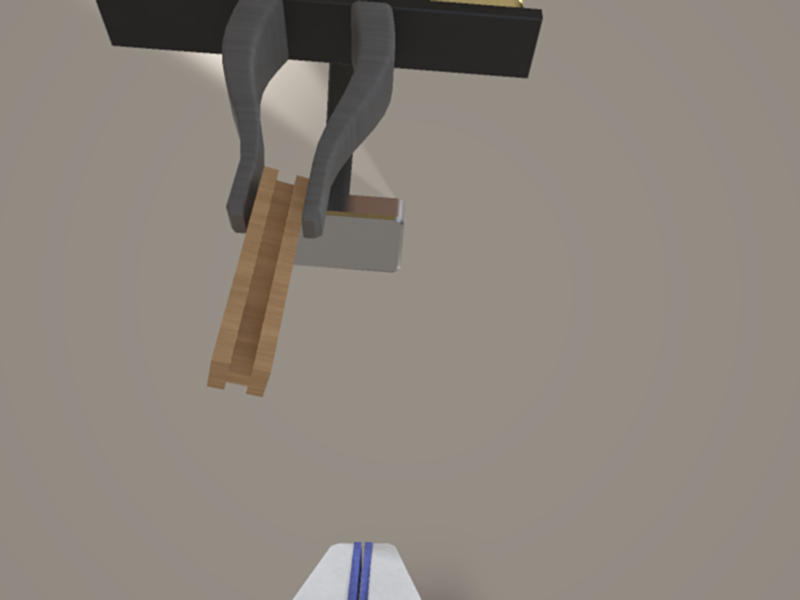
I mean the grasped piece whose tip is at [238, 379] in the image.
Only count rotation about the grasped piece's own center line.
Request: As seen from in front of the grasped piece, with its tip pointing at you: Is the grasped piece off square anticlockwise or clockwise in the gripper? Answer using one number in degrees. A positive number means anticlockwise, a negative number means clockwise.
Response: -15.4

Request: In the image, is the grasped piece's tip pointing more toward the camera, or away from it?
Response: toward

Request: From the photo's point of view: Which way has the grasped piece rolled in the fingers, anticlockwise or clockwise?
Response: clockwise
